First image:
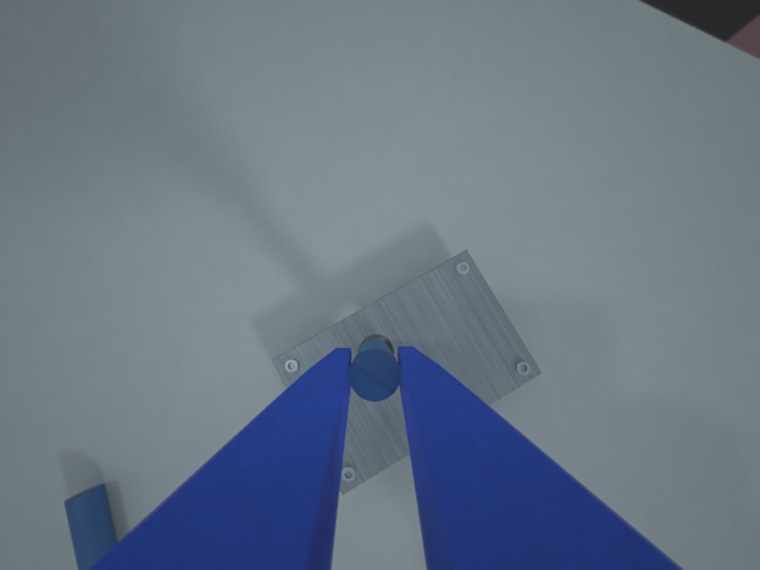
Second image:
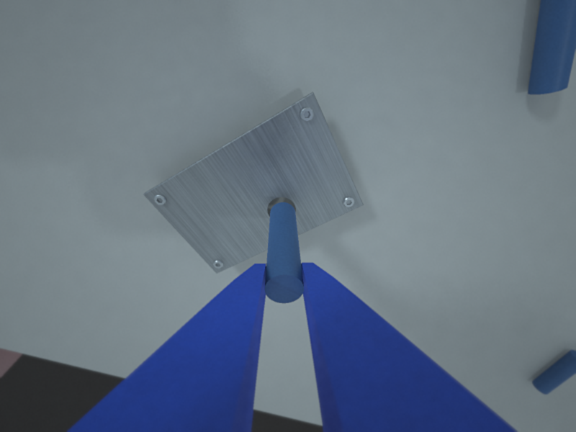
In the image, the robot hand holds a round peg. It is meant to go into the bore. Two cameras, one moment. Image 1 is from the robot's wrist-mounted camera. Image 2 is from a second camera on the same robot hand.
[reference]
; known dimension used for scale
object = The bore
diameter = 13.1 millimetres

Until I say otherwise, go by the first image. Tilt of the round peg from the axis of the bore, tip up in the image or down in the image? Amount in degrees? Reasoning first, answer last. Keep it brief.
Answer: Tip at [374, 355]
30 mm back along its center line: [374, 366]
If it were straight, that would be at [374, 365]
The difference has a component of 0.3 px down in the image
At about 3.96 px/mm, that's 0.3 / 3.96 = 0.1 mm
Its back end leans asin(0.1 / 30) = 0° that way
Final answer: 0 degrees

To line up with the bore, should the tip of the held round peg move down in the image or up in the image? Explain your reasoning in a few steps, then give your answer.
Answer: Tip at [374, 355], bore at [376, 352]
Gap along the axis ≈ 4.6 mm
Pushed straight in, it lands at [374, 354]
Its miss has a component of 2.0 px down in the image
Scale that way ≈ 2.8 px/mm
Offset = 2.0 / 2.8 = 0.7 mm
Final answer: Up
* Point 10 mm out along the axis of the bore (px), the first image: [376, 354]
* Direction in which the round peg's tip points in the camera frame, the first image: [-0.02, 0.12, 0.99]
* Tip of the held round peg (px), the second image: [282, 213]
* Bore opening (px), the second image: [281, 210]
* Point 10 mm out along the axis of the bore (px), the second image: [281, 221]
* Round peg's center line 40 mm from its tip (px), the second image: [284, 277]
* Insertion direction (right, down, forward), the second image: [-0.03, -0.49, 0.87]
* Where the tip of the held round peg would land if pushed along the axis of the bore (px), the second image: [282, 208]

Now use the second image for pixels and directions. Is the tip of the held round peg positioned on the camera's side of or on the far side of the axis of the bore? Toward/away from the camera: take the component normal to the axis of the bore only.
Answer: Camera's side

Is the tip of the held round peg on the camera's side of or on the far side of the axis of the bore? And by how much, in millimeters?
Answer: Camera's side, 0.7 mm
